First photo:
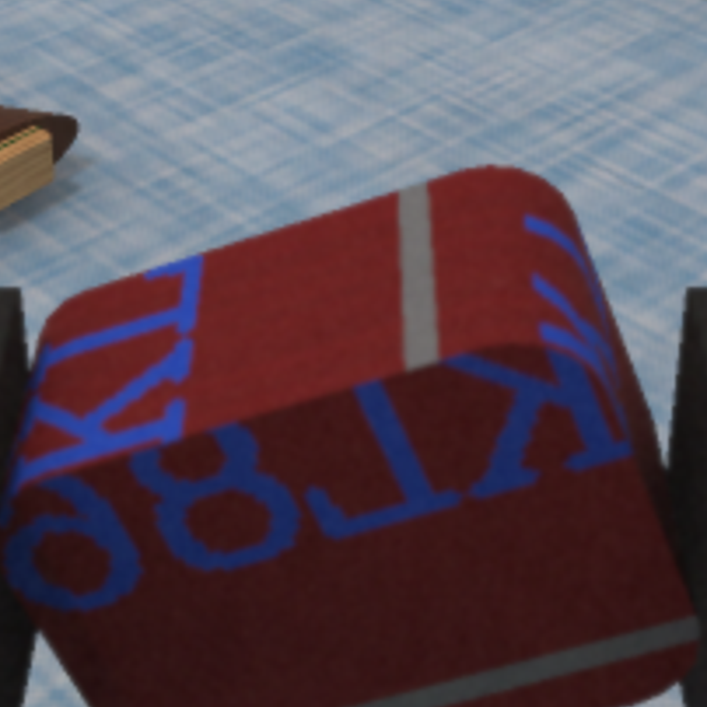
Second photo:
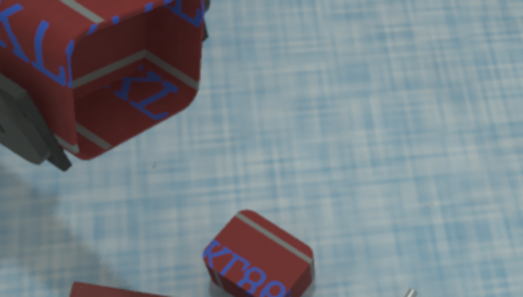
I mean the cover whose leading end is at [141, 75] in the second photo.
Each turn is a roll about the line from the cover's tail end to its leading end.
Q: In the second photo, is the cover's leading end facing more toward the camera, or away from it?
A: Toward
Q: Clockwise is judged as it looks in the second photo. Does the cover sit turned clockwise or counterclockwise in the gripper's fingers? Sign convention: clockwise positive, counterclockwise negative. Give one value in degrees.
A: 21
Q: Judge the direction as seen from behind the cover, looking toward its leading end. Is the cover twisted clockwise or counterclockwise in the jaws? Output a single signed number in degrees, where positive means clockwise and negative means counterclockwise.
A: -21
